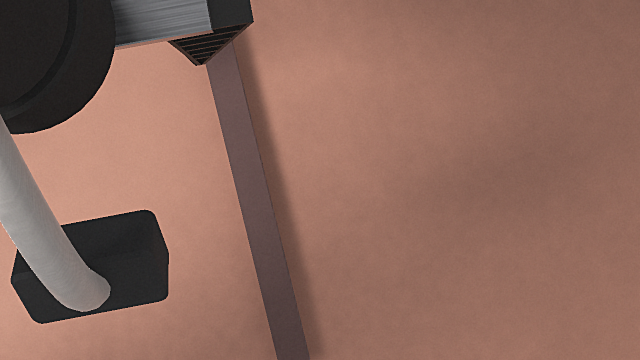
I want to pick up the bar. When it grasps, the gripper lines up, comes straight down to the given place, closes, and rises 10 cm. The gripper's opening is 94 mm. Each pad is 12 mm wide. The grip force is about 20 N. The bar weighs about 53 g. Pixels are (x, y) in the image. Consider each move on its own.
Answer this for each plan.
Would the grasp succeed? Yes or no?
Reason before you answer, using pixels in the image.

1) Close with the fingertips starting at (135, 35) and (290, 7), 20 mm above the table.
Way in: clear.
Between the pads: nothing. They close 6 mm short of it.
Answer: No

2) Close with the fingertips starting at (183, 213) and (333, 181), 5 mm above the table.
Way in: clear.
The fingers overlap it by 9 mm from their tips.
Width at the pads: 18 mm
Once gripped, the pads press on it head-on.
Weight: about 53 g
Center of mass: (252, 187), 7 mm horizontally from the middle of where it's gripped
The pads can hold that.
Answer: Yes
